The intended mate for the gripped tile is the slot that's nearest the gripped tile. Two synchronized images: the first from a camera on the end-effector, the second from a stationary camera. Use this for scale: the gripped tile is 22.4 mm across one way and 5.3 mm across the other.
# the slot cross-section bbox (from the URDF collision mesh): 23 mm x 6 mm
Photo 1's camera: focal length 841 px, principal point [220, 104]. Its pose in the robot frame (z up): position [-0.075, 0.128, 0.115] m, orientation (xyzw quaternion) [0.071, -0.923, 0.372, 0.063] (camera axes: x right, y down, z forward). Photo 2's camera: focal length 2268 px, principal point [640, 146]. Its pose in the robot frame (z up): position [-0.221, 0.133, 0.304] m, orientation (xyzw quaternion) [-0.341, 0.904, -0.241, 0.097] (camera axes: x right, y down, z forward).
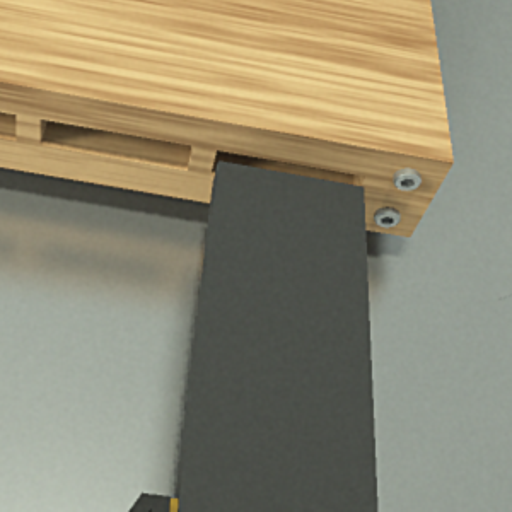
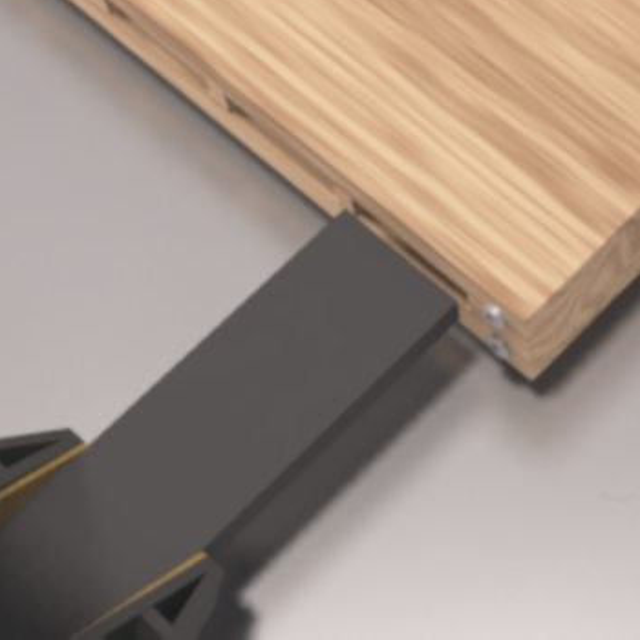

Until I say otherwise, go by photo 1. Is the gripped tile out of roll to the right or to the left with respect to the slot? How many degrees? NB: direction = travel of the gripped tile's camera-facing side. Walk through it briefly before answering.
Across its leading end, its midline runs from [215, 171] to [358, 196]
Matched to the slot, that would run from [215, 171] to [358, 196]
So it's rolled about 0°
=> 0 deg
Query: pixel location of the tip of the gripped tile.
[287, 183]
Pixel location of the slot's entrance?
[287, 175]
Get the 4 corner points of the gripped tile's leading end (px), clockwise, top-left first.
[218, 159], [364, 185], [354, 206], [212, 181]
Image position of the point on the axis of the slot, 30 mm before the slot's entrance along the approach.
[280, 355]
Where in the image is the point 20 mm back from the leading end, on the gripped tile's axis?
[283, 298]
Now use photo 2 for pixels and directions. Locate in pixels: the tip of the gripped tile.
[402, 262]
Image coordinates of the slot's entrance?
[410, 254]
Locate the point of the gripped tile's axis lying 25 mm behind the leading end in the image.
[275, 383]
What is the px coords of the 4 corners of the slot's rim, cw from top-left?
[350, 197], [467, 292], [470, 311], [355, 217]
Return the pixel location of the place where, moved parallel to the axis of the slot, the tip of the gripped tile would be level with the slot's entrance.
[410, 254]
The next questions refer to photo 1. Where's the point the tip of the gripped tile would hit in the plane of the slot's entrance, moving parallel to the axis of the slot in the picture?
[287, 175]
